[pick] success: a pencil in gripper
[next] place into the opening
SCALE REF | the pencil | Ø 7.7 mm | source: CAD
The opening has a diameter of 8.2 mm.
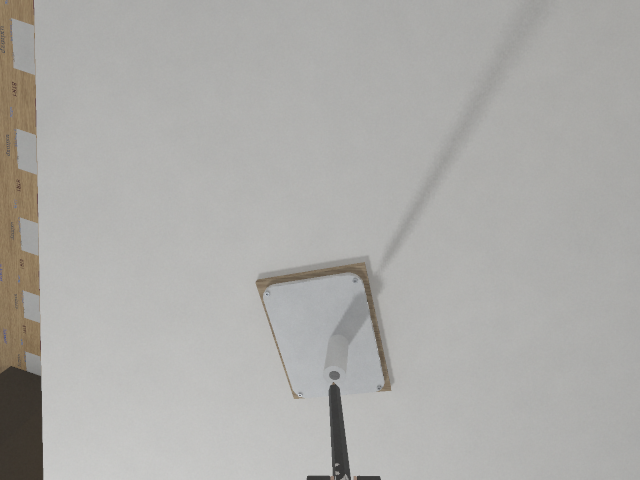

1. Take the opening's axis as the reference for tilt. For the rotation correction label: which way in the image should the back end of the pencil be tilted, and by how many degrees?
Left, 5°
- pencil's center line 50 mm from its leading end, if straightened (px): [325, 448]

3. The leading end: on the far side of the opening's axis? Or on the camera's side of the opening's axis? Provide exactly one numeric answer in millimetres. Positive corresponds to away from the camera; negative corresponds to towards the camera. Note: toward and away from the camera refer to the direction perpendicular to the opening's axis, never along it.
0.0
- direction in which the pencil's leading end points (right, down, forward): [0.00, -0.01, 1.00]
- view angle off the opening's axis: 43°
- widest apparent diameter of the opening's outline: 11 px
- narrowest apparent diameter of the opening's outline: 9 px
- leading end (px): [333, 382]
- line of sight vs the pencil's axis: 23°
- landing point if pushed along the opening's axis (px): [334, 375]
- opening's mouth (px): [334, 375]
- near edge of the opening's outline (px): [335, 371]
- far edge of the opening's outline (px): [334, 379]

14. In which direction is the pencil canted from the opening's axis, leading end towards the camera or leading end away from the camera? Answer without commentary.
away

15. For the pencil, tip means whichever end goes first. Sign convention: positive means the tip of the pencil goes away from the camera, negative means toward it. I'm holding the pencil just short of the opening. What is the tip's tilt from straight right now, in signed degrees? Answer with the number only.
21
